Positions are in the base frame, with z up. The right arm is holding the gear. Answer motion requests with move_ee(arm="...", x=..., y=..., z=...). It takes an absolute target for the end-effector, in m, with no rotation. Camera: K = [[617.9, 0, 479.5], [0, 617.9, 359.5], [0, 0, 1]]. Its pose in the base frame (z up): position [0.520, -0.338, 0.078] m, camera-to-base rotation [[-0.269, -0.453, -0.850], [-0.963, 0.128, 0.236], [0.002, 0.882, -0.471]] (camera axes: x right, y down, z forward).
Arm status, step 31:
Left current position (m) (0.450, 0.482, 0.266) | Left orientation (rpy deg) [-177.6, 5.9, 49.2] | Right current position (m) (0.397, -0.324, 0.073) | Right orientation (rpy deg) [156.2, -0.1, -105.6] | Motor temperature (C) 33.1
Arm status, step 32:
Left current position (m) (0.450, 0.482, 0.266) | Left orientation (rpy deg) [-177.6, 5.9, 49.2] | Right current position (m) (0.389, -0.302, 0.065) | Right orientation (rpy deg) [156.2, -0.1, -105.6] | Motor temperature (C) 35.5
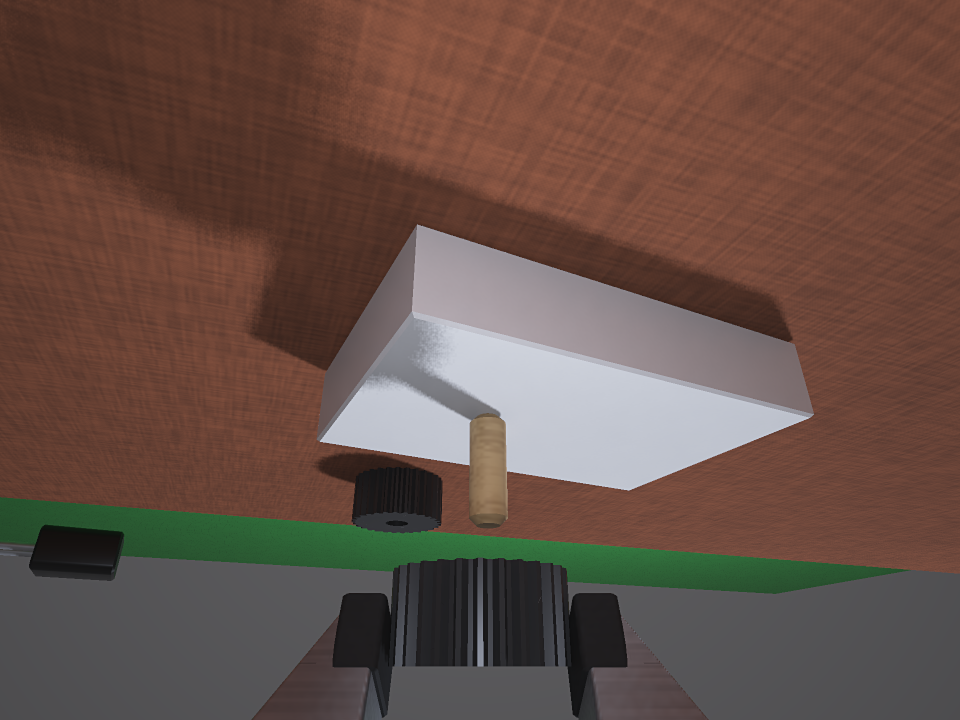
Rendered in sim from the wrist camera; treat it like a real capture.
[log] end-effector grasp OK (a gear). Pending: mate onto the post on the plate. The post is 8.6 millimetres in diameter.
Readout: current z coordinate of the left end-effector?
0.266 m

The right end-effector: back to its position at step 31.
move_ee(arm="right", x=0.397, y=-0.324, z=0.073)
